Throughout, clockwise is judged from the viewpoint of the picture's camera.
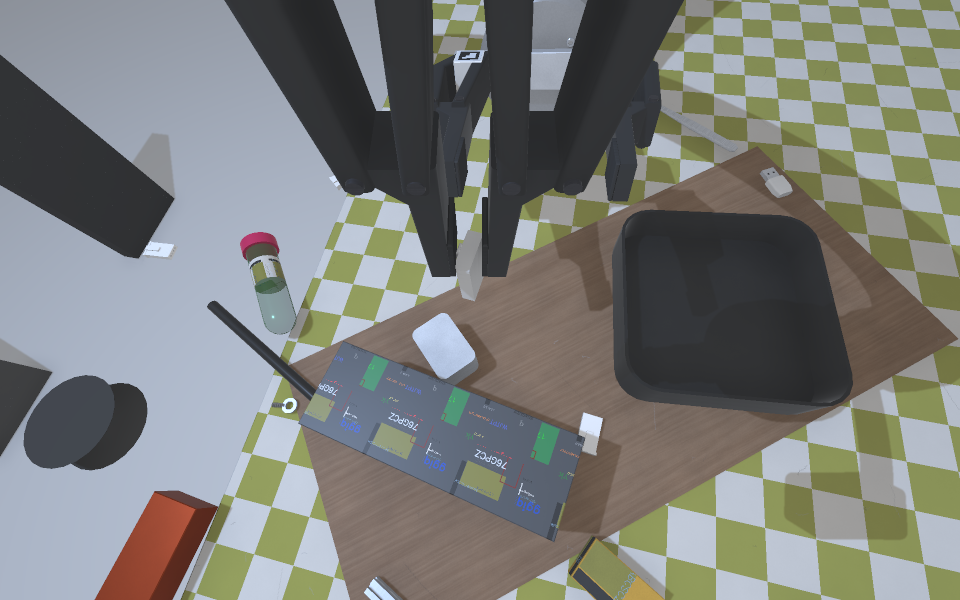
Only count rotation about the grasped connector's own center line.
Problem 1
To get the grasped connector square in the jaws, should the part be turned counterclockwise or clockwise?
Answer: Counterclockwise
